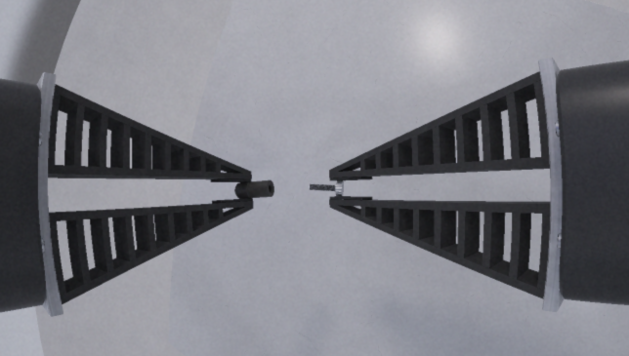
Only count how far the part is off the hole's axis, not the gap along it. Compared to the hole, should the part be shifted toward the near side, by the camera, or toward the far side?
Toward the near side, 7 mm.

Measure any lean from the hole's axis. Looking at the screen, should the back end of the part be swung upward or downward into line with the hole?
upward

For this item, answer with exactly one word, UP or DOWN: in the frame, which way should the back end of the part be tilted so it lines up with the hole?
UP

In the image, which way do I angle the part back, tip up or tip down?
Tip down
